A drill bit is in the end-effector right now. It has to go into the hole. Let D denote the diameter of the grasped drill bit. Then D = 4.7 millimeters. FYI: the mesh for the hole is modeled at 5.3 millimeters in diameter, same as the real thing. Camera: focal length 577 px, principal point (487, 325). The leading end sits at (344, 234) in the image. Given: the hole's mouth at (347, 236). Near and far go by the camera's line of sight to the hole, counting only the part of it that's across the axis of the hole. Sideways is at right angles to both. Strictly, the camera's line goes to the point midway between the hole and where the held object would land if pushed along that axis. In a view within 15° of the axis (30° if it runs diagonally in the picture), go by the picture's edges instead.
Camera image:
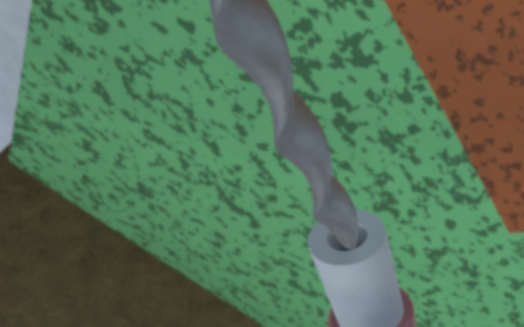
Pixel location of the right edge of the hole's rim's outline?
(366, 231)

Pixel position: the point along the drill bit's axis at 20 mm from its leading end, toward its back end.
(289, 119)

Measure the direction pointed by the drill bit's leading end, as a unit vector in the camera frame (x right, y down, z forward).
[0.01, 0.35, 0.94]

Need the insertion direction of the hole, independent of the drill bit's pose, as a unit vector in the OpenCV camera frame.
[0.02, 0.58, 0.81]

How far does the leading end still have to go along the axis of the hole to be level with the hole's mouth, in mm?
4.9 mm

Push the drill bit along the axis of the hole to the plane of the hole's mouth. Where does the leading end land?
(353, 261)

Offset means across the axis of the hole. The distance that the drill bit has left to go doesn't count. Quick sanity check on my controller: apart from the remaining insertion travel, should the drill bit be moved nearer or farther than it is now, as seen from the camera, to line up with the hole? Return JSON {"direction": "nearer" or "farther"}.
{"direction": "farther"}

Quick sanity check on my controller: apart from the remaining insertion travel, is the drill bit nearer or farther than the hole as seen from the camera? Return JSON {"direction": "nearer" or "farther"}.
{"direction": "nearer"}

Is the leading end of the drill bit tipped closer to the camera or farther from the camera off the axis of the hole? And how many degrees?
14.6° farther

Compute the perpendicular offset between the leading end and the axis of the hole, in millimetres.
4.7
